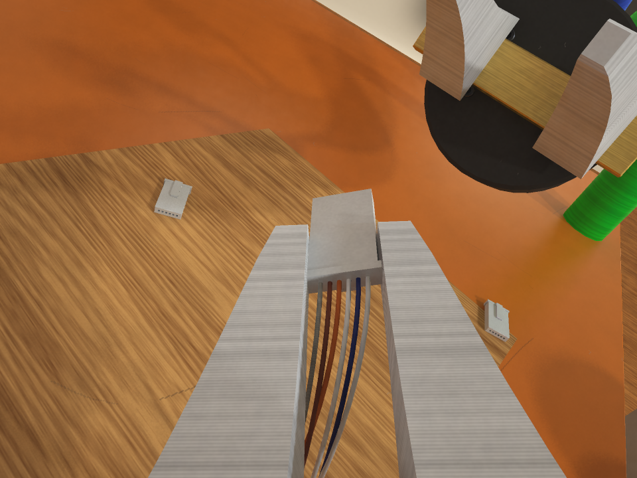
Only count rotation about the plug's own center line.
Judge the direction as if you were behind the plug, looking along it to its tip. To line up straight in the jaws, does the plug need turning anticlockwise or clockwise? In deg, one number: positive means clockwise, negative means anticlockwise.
10
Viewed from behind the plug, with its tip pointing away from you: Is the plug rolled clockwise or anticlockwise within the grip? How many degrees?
10° anticlockwise
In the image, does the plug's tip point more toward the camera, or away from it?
away
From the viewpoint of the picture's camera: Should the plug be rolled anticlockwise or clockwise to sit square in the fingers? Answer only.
clockwise
